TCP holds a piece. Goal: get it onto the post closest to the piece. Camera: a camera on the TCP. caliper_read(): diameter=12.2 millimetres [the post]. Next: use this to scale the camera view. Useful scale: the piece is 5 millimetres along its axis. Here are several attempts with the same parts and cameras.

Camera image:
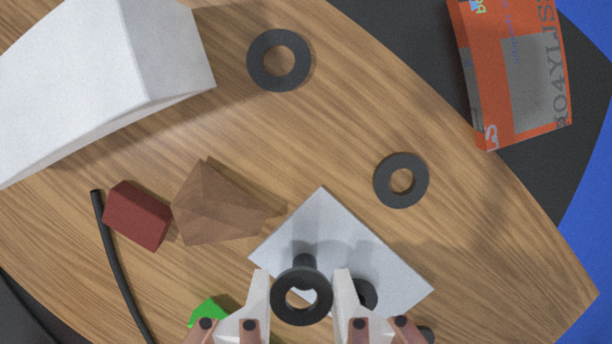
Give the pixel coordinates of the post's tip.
x=304, y=283

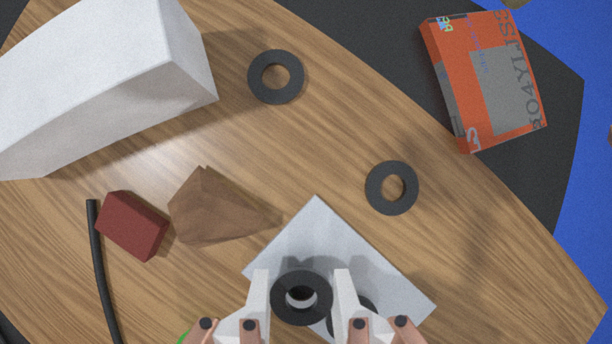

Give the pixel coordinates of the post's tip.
x=301, y=290
